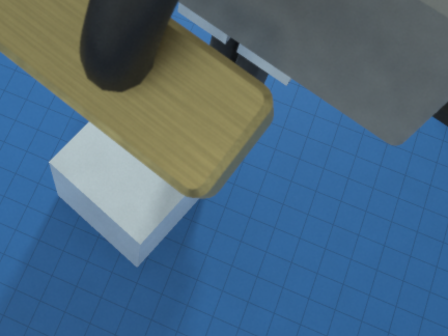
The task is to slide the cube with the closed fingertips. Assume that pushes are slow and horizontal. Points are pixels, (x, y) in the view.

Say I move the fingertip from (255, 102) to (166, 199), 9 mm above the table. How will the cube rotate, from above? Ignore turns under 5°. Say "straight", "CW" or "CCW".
CW
